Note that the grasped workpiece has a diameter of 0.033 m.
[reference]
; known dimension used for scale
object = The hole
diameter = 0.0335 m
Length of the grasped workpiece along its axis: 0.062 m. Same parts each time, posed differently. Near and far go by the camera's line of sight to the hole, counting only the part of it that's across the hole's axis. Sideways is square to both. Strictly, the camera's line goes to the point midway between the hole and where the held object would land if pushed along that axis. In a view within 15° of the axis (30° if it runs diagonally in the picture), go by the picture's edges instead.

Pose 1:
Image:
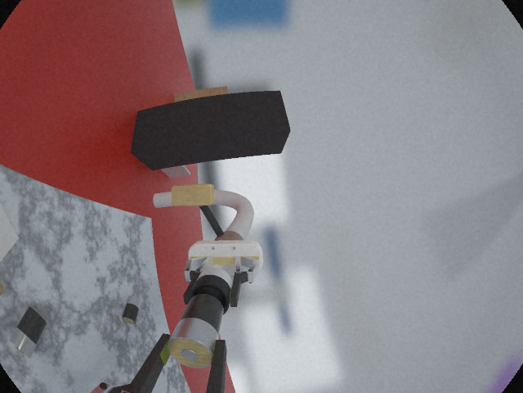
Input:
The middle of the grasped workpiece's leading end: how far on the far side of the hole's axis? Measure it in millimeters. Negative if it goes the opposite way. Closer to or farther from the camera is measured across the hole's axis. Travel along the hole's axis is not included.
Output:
0
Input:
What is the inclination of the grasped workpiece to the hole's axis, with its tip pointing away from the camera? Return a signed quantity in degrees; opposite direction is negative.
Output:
0
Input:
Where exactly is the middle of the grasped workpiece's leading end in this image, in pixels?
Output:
[206, 308]
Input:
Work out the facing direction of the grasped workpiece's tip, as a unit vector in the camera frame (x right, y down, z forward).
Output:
[-0.06, -0.02, 1.00]

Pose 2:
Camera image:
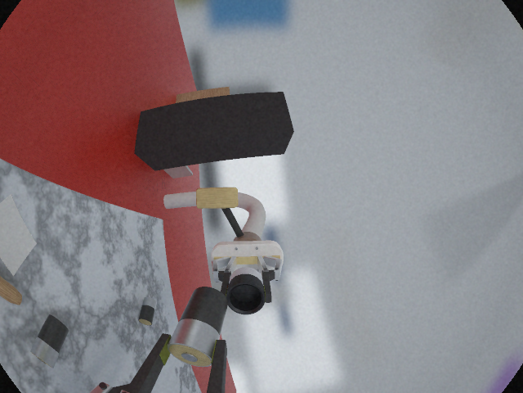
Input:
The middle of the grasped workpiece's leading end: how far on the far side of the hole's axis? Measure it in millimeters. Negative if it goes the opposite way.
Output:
-9
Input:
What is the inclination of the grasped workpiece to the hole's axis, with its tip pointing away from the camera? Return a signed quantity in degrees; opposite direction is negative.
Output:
-14
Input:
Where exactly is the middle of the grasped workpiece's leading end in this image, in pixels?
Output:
[210, 299]
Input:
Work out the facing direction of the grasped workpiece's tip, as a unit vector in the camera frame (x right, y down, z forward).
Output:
[0.04, -0.25, 0.97]

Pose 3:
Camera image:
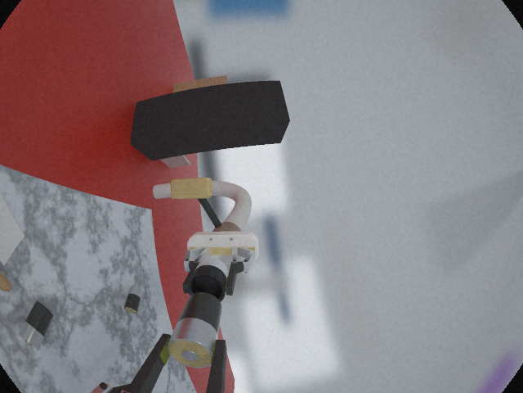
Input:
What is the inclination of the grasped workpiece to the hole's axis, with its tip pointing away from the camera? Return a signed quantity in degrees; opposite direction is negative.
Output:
1
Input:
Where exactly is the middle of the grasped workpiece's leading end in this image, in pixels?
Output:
[204, 306]
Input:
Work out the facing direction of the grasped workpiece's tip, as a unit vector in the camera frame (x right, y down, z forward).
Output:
[-0.08, -0.07, 0.99]

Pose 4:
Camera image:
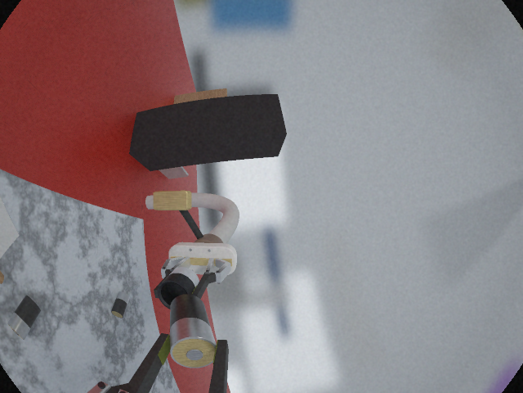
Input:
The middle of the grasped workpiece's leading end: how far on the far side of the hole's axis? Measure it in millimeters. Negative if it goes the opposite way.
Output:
-22
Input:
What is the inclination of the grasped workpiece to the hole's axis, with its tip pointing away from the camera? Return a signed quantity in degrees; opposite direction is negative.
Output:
11
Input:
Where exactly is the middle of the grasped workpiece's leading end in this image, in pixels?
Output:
[187, 308]
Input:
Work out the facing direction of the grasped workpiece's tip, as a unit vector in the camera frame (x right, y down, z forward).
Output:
[-0.39, -0.01, 0.92]

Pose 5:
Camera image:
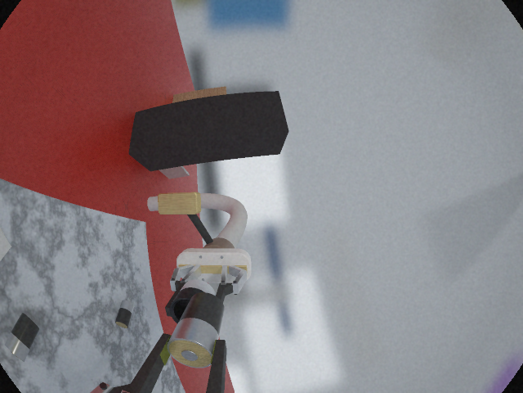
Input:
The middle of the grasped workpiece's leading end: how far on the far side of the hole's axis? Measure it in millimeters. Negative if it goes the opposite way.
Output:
-21
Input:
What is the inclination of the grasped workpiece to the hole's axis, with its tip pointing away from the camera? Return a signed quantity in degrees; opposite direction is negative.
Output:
-3
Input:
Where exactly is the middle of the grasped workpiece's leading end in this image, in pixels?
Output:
[206, 306]
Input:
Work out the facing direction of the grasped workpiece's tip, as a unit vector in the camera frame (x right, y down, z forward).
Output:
[-0.04, -0.06, 1.00]

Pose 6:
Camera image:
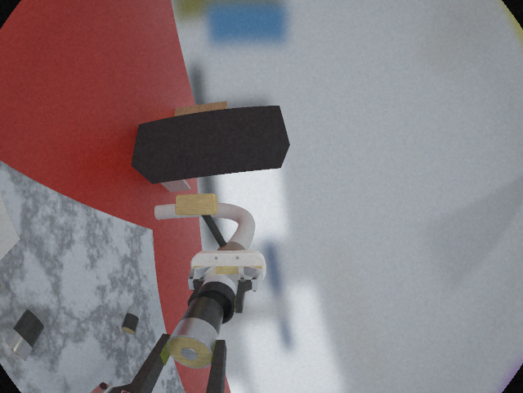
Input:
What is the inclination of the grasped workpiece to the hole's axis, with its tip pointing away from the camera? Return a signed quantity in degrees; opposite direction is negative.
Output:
0
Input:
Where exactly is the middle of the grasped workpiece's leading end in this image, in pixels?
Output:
[206, 311]
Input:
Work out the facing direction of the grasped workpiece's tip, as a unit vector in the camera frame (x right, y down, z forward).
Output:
[-0.06, 0.06, 1.00]

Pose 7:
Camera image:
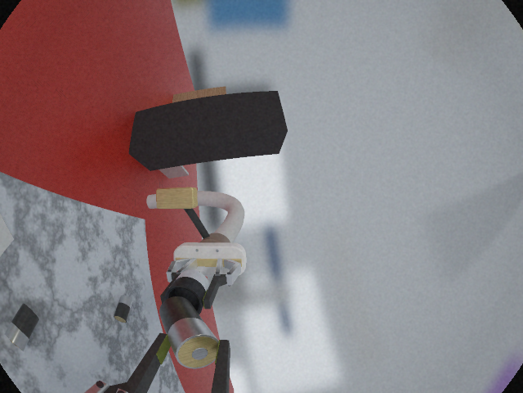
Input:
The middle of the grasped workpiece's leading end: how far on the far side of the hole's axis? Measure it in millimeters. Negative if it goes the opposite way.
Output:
-3
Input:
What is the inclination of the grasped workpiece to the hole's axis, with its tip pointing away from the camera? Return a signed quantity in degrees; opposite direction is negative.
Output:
21
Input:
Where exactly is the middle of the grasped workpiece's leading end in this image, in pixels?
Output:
[176, 311]
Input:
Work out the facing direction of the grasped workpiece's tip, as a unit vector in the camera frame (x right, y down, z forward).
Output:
[-0.59, 0.02, 0.80]

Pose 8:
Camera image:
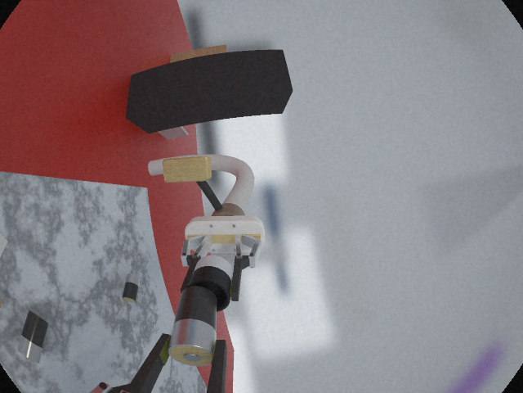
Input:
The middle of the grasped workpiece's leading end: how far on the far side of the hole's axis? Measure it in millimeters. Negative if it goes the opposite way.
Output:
3
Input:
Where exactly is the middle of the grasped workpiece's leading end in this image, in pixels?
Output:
[198, 299]
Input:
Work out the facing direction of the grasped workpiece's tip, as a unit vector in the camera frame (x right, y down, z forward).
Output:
[-0.16, -0.25, 0.96]
